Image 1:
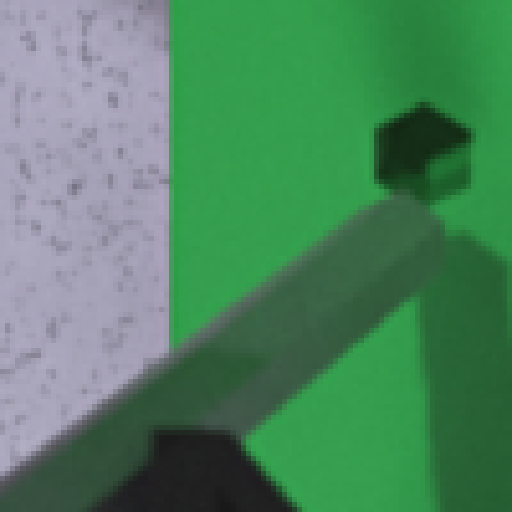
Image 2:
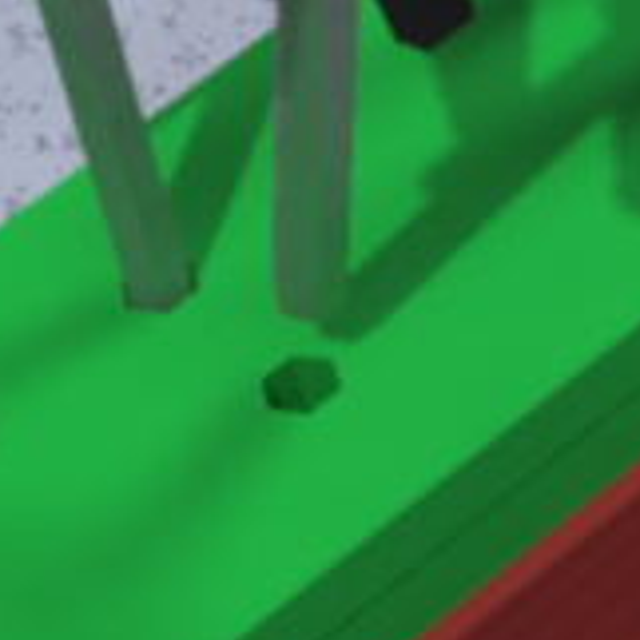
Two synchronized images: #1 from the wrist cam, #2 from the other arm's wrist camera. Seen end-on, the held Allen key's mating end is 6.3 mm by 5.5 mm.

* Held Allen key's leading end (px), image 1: (405, 237)
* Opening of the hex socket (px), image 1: (422, 156)
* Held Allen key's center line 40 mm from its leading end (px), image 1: (88, 488)
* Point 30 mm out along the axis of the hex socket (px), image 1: (356, 309)
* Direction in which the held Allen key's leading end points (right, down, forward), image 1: [0.48, -0.39, 0.79]
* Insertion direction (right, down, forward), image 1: [0.23, -0.39, 0.89]
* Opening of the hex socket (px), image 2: (301, 384)
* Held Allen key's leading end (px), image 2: (309, 295)
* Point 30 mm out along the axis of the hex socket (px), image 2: (226, 115)
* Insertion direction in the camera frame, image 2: [0.27, 0.72, 0.65]
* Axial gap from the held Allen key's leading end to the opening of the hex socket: 0.80 cm
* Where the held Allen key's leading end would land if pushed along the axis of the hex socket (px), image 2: (327, 364)
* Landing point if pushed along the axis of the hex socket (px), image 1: (420, 200)
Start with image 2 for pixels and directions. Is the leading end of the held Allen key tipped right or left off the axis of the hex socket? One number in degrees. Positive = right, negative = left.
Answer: -10
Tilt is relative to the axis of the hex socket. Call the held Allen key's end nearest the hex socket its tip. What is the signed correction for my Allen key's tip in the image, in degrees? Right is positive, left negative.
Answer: 10°
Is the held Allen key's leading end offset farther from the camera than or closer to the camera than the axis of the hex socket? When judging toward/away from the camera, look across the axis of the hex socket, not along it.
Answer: Farther
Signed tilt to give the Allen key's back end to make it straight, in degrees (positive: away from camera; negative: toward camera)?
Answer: +12°
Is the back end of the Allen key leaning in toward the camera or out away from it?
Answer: toward
